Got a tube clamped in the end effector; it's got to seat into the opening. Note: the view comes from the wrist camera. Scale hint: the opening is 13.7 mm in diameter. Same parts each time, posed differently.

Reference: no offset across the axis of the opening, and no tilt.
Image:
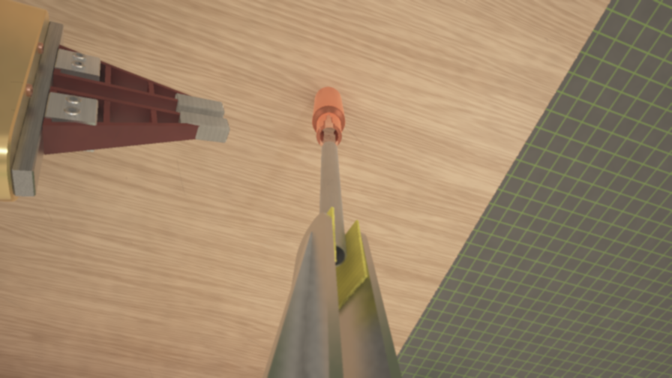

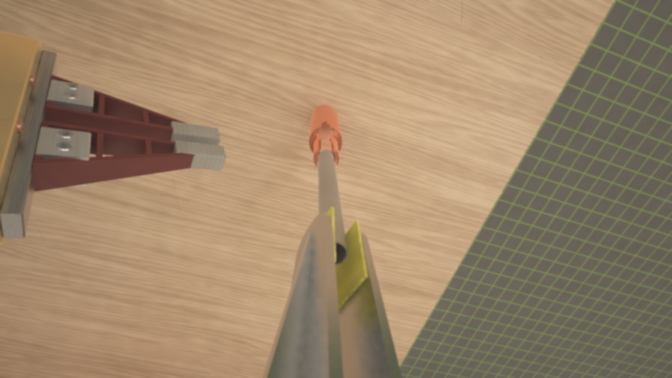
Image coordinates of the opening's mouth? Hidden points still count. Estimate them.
(326, 158)
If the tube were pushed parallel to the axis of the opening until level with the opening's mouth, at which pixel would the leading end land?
(325, 149)
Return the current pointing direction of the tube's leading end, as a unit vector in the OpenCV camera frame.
[-0.05, -0.39, 0.92]
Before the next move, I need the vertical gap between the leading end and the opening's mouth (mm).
17 mm
